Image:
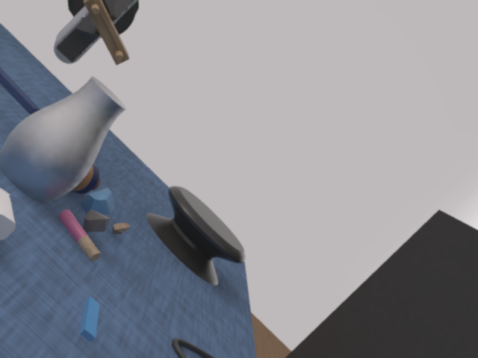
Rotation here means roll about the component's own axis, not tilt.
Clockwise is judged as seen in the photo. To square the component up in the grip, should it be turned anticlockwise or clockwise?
anticlockwise

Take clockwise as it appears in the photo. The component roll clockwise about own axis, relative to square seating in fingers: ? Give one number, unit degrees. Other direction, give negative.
19

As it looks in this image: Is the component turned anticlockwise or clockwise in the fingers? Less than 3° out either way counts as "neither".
clockwise

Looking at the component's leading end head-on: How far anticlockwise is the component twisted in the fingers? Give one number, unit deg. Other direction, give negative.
-19
